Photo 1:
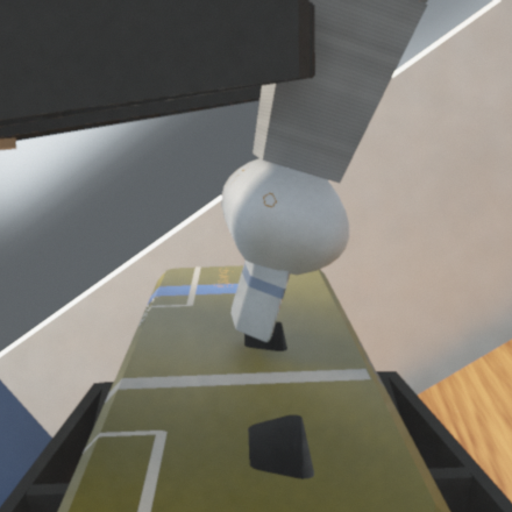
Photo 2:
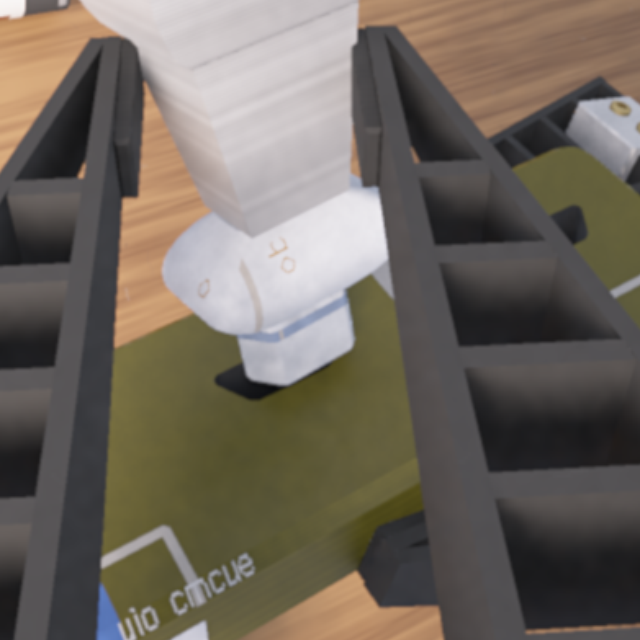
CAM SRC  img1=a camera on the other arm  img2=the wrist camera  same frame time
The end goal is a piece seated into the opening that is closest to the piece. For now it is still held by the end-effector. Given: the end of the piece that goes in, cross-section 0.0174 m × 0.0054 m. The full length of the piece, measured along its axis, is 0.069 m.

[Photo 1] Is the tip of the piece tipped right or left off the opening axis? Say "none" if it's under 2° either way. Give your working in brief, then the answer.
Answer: Tip at (248, 324)
30 mm back along its center line: (303, 138)
If it were straight, that would be at (240, 129)
The difference has a component of 62.1 px right
At about 6.64 px/mm, that's 62.1 / 6.64 = 9.4 mm
Its back end leans asin(9.4 / 30) = 18° that way, so its tip points left
Final answer: left
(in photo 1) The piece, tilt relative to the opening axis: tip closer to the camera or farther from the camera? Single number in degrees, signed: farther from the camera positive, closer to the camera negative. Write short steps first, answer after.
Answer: If it were straight, the piece would be seen about 75° from end-on
It's seen about 77° from end-on
Its back end leans 77 - 75 = 2° farther from the camera, so its tip points closer to the camera
Final answer: -2
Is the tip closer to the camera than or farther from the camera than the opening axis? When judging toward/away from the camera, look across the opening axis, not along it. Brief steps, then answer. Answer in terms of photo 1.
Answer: Photo 1: tip at (248, 324), opening at (264, 336)
Photo 2: tip at (310, 358), opening at (282, 365)
Let g be the gap along the axis, d the offset away from photo 1's camera, and s the offset to the right in photo 1
s ≈ -2.6 mm
In photo 1 it looks 2.0 mm out along the axis: 0.96 g + 0.27 d = 2.0
In photo 2 it looks 3.8 mm across the axis (right is positive): -0.88 d - 0.47 s = 3.8
Solving: g = 2.9 mm, d = -2.9 mm
Final answer: closer
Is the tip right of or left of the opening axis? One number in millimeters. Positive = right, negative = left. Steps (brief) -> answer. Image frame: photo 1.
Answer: Tip at (248, 324), opening at (264, 336)
Gap along the axis ≈ 2.8 mm
Pushed straight in, it lands at (248, 341)
Its miss has a component of 15.8 px left
Scale that way ≈ 6.02 px/mm
Offset = 15.8 / 6.02 = 2.6 mm
Final answer: -2.6
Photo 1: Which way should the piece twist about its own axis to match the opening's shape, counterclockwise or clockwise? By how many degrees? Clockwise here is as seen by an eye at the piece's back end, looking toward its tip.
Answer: clockwise, 4°
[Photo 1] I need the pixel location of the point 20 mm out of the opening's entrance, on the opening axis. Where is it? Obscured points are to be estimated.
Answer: (260, 214)
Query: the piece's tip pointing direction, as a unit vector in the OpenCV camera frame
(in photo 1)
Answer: [-0.28, 0.90, 0.33]
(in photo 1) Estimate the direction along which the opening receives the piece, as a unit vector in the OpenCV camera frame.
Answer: [0.03, 0.93, 0.36]
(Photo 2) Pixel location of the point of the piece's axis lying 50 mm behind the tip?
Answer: (238, 22)
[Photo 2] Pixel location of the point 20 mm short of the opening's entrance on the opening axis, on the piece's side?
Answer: (280, 270)
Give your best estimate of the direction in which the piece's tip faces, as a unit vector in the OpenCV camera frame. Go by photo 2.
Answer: [0.18, 0.90, 0.40]
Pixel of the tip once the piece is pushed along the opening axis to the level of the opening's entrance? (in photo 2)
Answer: (310, 370)
